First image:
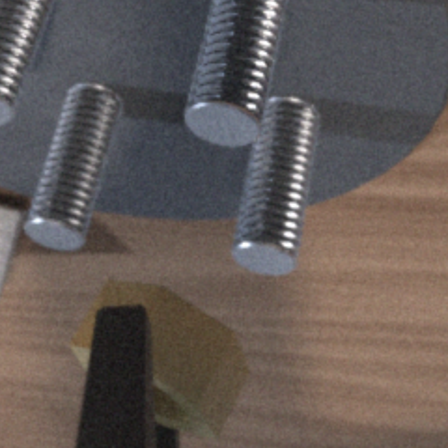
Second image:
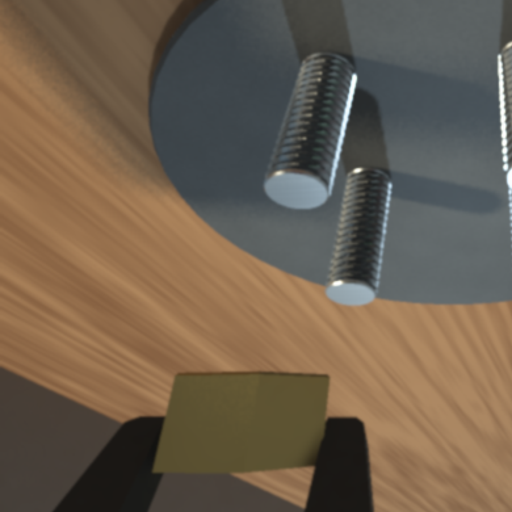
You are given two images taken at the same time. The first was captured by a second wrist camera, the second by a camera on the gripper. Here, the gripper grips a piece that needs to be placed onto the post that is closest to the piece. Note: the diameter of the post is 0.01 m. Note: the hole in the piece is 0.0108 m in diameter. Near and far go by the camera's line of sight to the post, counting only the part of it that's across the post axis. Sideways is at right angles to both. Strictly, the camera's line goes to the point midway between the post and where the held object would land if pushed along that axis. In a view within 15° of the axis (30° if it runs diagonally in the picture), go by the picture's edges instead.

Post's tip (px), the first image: [222, 126]
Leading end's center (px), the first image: [179, 322]
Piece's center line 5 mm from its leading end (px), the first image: [158, 363]
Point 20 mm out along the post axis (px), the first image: [188, 276]
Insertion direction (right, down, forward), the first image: [0.23, -0.76, 0.60]
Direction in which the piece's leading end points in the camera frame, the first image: [0.48, -0.71, 0.51]
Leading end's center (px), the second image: [253, 375]
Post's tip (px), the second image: [296, 191]
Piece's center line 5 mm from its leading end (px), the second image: [244, 427]
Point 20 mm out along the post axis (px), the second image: [258, 329]
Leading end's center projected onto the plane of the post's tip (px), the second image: [301, 191]
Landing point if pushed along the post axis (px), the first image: [222, 129]

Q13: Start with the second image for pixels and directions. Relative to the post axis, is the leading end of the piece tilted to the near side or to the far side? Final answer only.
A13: Near side

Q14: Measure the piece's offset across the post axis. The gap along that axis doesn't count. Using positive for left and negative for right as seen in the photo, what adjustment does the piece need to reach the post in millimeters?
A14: +0.7 mm

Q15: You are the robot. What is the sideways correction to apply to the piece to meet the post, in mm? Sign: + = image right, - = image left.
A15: -0.7 mm

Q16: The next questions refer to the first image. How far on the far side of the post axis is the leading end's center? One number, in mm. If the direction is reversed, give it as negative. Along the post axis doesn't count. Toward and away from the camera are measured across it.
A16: 0.8

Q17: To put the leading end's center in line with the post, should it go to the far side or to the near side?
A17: Near side
